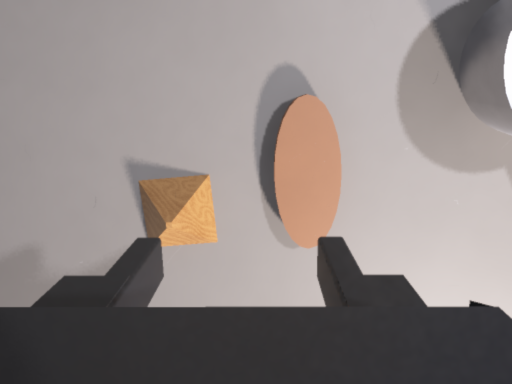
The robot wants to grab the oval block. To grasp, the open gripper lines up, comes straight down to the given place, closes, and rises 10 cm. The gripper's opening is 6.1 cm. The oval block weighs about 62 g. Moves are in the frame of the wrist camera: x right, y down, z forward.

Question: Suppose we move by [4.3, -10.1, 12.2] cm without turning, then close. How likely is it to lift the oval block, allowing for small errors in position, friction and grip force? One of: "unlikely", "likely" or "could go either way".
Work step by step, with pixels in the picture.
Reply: Open fingertips: [265, 86] and [351, 85]
Their height above the table: 0.7 cm
Way in: clear.
The fingers overlap it by 0.9 cm from their tips.
They meet a corner or a slope.
That's too steep for friction to hold.
Answer: unlikely
